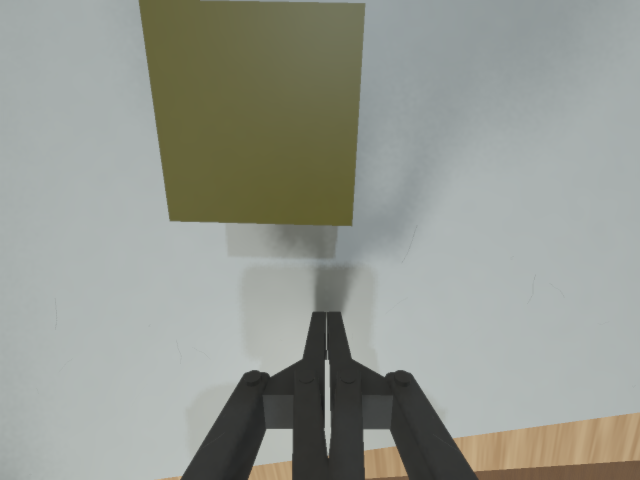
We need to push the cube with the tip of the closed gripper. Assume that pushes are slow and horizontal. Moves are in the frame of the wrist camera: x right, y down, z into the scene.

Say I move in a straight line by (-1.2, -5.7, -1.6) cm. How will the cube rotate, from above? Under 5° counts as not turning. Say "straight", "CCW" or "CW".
straight

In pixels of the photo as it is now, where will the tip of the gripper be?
(294, 182)

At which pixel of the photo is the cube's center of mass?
(275, 135)

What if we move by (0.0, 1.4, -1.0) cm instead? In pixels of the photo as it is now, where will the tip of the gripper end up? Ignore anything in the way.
(327, 368)
